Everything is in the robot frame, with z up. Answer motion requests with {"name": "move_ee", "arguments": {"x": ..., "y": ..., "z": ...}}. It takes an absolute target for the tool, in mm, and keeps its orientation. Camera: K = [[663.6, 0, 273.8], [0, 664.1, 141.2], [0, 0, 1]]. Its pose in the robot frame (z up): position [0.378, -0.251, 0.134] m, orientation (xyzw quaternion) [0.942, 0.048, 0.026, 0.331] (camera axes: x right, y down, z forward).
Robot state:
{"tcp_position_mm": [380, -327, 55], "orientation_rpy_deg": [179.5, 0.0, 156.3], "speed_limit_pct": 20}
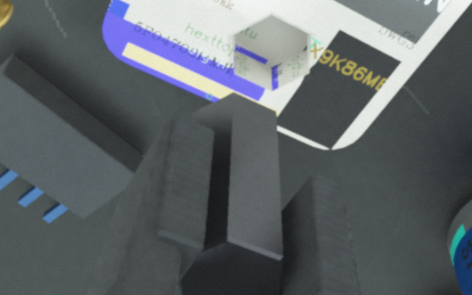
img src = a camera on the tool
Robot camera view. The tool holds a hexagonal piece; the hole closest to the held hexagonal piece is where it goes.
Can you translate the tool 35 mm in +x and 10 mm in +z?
{"name": "move_ee", "arguments": {"x": 415, "y": -327, "z": 65}}
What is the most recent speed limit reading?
20%
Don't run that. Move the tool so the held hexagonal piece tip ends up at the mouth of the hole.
{"name": "move_ee", "arguments": {"x": 387, "y": -325, "z": 31}}
